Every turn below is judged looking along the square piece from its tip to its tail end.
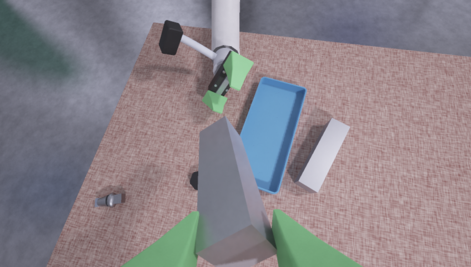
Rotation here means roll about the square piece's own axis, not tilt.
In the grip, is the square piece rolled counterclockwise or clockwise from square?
clockwise
